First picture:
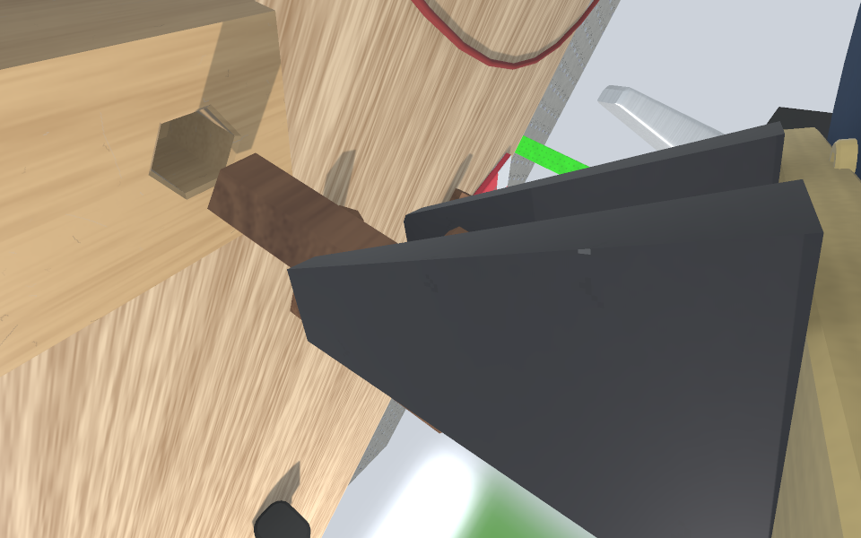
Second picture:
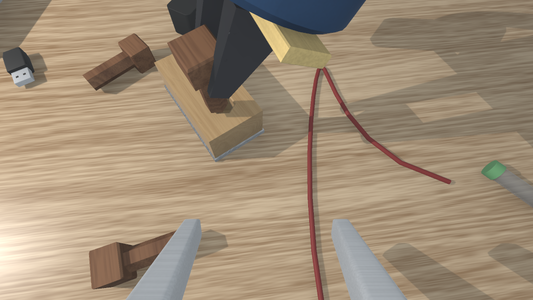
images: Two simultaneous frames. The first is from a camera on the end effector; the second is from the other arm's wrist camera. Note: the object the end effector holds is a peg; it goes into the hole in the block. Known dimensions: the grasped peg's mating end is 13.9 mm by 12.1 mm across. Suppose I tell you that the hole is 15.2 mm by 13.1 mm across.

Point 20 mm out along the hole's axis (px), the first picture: (282, 210)
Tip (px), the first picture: (242, 189)
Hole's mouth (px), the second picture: (222, 104)
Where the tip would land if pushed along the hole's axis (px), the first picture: (216, 172)
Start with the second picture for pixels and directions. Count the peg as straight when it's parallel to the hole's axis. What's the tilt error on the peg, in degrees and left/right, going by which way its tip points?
3° right
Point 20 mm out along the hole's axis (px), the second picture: (218, 84)
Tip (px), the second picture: (216, 104)
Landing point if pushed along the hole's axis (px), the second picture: (218, 110)
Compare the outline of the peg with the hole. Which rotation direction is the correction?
Counterclockwise
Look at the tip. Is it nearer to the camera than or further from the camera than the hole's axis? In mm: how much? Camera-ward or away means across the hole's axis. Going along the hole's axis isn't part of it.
Nearer, 3.8 mm
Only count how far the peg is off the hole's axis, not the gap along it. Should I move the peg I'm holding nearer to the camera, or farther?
I should move it farther.
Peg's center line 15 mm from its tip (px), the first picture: (308, 234)
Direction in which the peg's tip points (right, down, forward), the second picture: [0.00, 0.34, 0.94]
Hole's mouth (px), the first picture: (198, 153)
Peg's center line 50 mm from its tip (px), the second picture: (196, 47)
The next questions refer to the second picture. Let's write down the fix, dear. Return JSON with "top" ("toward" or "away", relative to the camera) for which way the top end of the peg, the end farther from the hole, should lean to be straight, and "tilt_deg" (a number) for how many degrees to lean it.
{"top": "away", "tilt_deg": 4}
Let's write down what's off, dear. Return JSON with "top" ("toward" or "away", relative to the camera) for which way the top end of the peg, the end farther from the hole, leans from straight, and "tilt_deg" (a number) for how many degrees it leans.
{"top": "toward", "tilt_deg": 4}
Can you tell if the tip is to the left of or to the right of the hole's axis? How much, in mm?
Left, 3.8 mm
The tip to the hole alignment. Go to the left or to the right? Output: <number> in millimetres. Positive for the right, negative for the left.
+3.8
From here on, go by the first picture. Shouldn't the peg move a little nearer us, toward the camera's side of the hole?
Yes
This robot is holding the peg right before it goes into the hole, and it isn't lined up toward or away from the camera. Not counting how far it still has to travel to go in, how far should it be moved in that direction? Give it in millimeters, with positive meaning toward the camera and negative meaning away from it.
+5.2 mm
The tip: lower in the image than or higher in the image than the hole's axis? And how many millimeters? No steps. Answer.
Lower, 0.9 mm
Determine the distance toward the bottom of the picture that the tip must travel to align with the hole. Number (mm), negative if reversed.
-0.9
